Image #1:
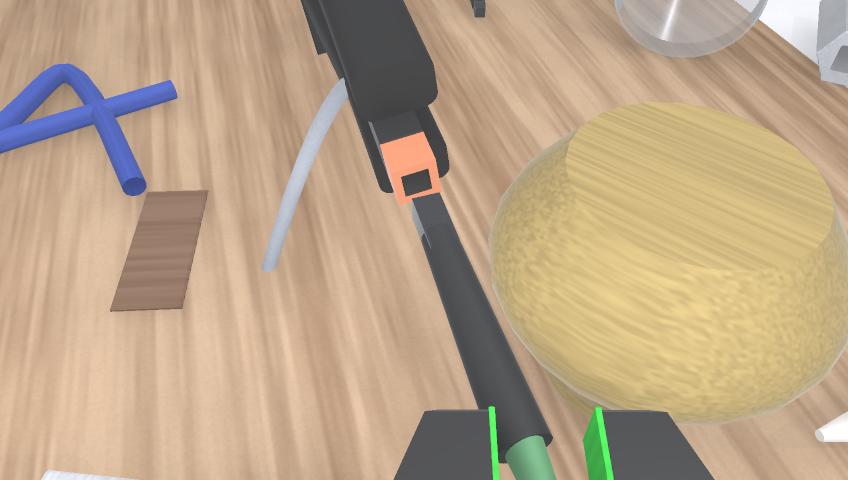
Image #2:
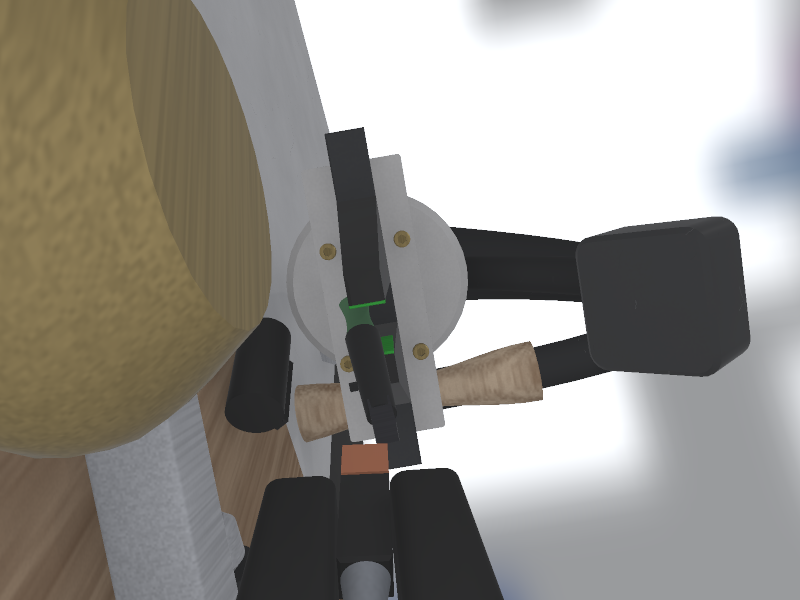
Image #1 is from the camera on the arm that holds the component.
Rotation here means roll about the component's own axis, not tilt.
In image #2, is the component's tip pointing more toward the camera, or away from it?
Toward
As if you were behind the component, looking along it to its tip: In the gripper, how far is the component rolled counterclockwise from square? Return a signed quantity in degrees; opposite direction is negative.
-1.8
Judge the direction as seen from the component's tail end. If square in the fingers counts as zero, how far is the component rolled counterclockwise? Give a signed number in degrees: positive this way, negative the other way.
-1.8
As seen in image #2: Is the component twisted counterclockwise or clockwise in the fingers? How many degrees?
Counterclockwise, 1.8°
